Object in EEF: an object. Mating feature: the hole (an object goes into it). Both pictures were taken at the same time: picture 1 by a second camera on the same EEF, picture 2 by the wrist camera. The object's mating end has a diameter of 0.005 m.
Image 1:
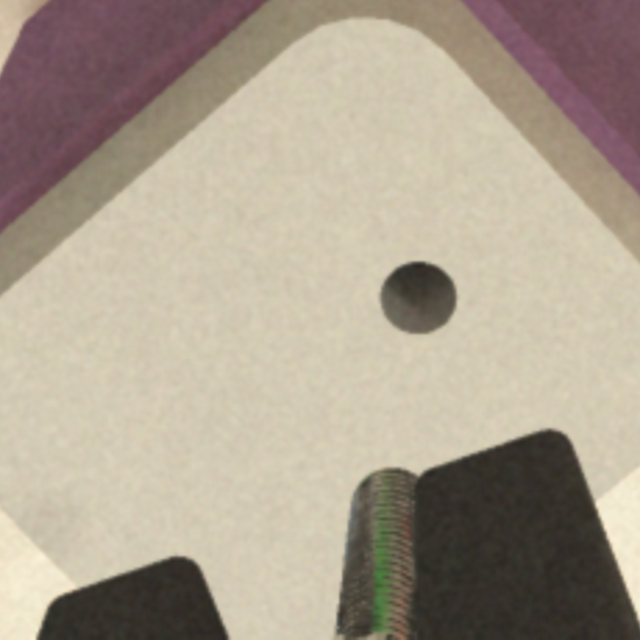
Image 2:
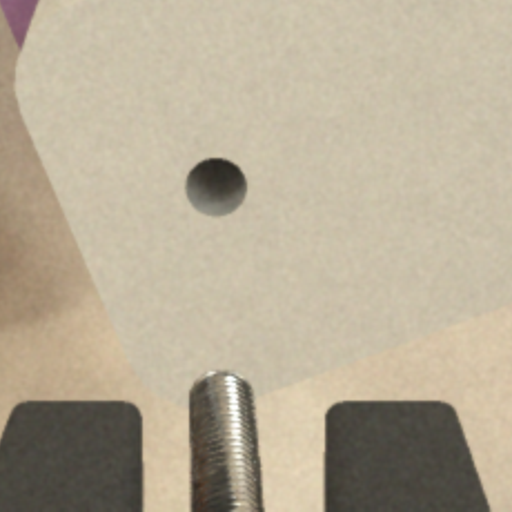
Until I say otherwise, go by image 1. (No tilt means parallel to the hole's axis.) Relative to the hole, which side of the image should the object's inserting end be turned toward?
Left
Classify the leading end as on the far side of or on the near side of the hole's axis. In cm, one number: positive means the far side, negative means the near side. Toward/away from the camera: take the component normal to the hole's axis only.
-0.20
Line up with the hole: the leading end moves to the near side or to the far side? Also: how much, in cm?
Far side, 0.20 cm
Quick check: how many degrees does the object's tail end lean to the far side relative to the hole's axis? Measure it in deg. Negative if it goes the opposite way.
0
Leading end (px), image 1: [392, 504]
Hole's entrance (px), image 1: [418, 298]
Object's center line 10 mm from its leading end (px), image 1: [385, 581]
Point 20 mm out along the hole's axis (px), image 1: [421, 407]
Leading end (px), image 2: [221, 398]
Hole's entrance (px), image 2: [216, 187]
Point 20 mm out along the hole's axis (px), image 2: [212, 270]
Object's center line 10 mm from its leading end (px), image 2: [225, 462]
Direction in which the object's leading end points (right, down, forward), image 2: [-0.04, -0.22, 0.98]
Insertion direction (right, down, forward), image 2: [0.00, -0.20, 0.98]
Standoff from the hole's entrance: 3.90 cm
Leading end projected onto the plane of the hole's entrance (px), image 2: [227, 213]
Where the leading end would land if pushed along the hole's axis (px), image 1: [393, 272]
